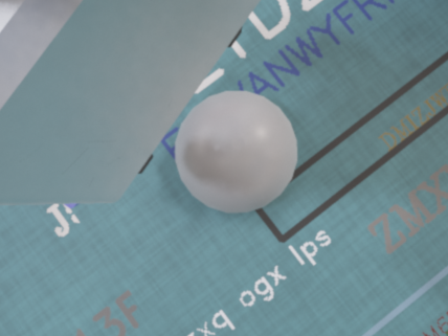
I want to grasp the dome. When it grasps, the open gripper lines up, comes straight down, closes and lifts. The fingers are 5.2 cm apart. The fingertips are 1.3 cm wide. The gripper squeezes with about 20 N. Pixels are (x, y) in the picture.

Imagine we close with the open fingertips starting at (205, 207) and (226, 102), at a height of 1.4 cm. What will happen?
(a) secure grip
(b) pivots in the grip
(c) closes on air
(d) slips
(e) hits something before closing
e
